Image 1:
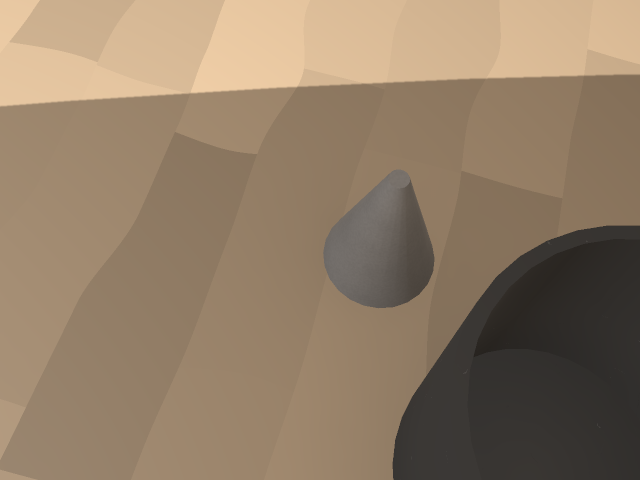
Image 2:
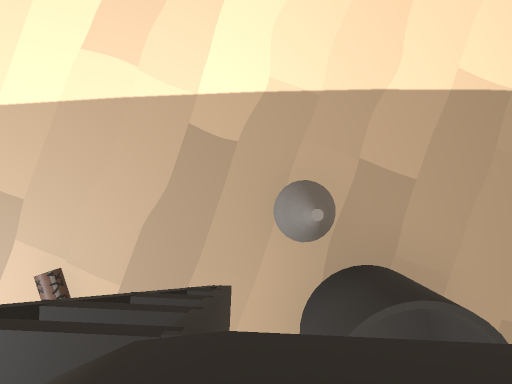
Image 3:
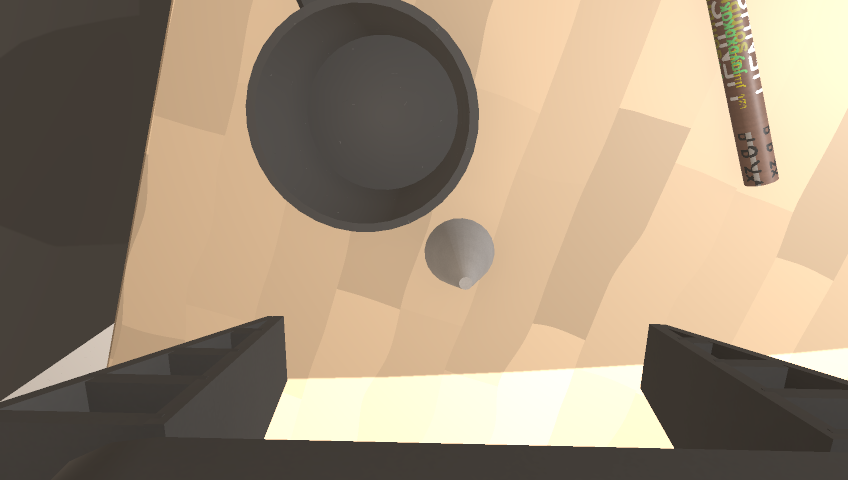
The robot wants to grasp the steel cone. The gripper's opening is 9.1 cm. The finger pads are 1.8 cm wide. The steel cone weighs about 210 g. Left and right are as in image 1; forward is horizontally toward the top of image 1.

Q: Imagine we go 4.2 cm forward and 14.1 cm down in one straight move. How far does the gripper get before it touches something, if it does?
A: All the way
